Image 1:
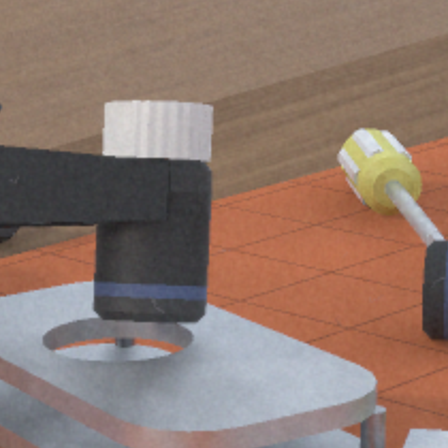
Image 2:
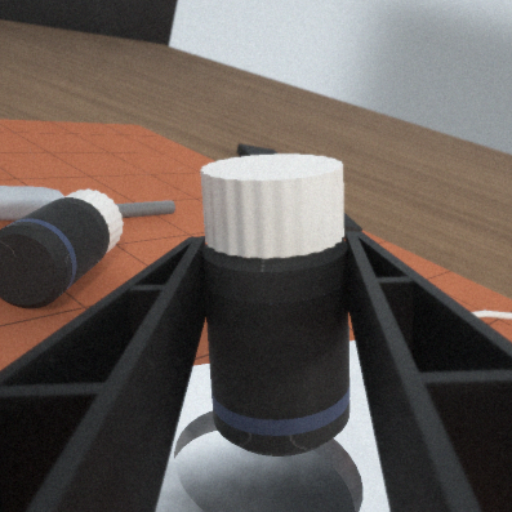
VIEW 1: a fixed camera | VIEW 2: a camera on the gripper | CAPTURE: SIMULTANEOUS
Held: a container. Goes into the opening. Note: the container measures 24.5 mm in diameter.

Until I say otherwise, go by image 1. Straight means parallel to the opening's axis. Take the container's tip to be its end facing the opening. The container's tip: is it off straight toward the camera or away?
Toward, by 16°.
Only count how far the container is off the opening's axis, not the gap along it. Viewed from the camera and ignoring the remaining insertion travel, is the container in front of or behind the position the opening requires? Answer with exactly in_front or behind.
in_front
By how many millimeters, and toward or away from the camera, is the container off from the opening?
2 mm toward the camera.
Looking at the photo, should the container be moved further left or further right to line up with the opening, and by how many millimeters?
Further left, 7 mm
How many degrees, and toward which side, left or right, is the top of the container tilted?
4 degrees, right
